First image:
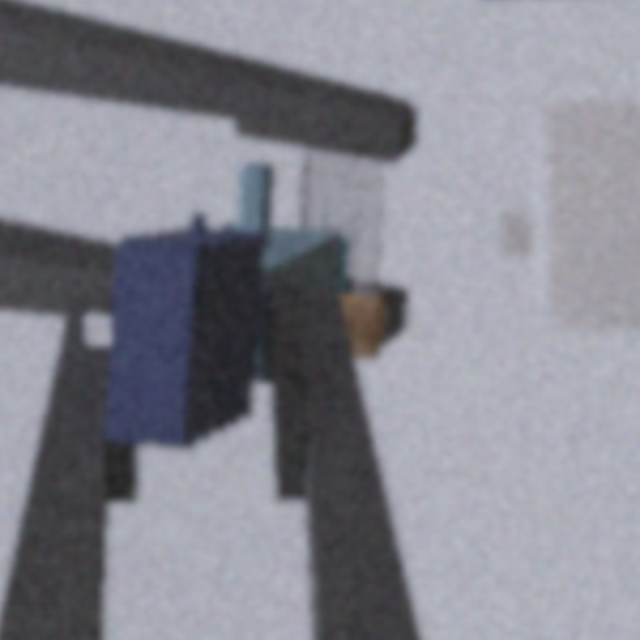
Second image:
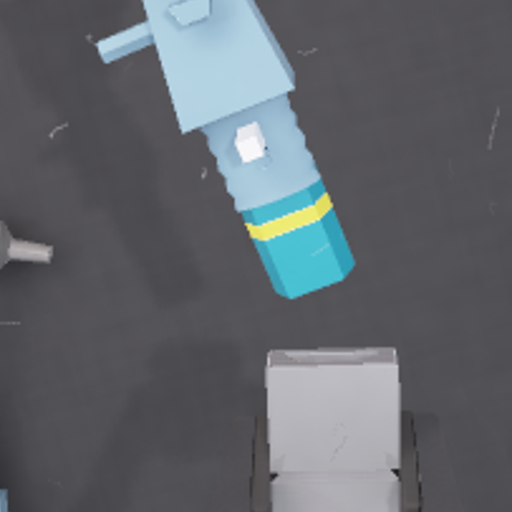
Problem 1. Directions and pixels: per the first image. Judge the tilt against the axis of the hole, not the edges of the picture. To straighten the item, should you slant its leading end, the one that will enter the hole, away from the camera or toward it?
toward
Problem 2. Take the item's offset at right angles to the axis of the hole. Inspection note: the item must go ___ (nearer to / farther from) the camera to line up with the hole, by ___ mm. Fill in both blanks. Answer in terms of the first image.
Farther from, 1.8 mm
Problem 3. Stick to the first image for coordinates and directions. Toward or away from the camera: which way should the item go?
Away from the camera
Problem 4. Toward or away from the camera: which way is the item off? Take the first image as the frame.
Toward the camera
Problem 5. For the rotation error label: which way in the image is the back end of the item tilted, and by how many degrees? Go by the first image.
Left, 10°
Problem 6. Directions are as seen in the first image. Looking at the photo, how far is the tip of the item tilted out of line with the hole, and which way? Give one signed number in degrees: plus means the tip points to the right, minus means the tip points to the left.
10°
